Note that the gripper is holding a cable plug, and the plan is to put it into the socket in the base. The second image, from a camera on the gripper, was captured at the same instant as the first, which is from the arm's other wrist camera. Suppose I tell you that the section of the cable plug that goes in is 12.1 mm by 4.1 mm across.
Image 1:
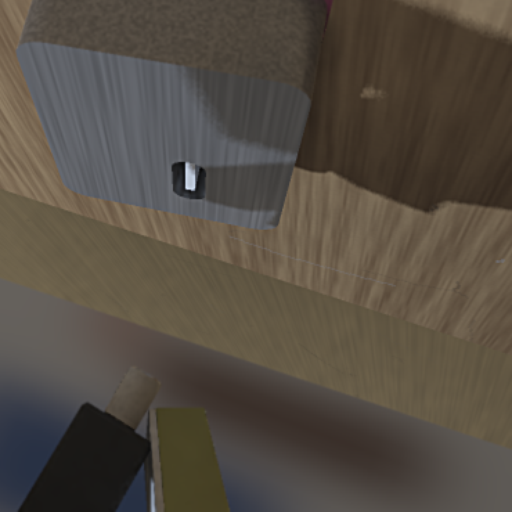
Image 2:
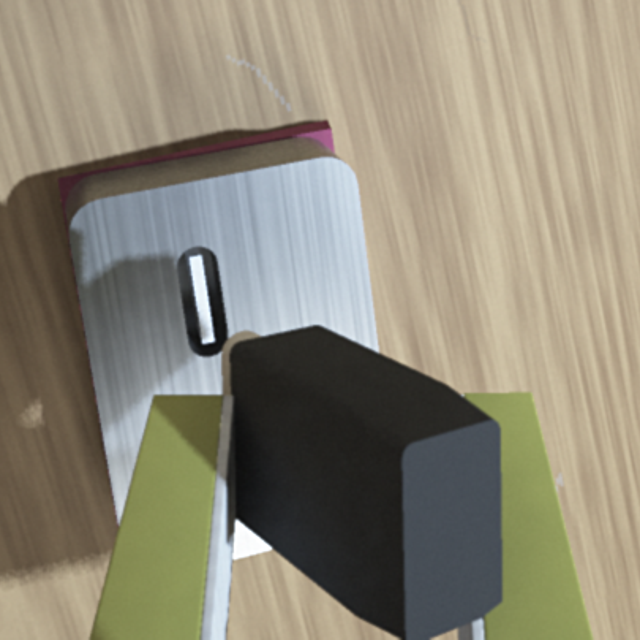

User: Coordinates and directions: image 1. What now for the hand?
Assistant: Swing the cable plug's rear end 18° right and 3° closer to the camera, pivoting on its tip. Roll it 7° counterclockwise, as seen from its rear end. Then push it straight in.
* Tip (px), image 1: (145, 377)
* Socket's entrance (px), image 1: (188, 181)
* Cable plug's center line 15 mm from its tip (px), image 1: (78, 491)
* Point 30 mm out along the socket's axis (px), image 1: (136, 414)
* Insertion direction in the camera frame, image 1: [0.23, -0.91, 0.35]
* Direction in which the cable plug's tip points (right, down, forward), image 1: [0.52, -0.81, 0.26]
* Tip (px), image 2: (242, 398)
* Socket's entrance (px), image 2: (203, 302)
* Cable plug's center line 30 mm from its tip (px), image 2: (449, 527)
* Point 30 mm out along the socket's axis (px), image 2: (251, 419)
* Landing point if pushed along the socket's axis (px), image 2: (202, 302)
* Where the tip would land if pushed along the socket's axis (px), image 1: (189, 181)
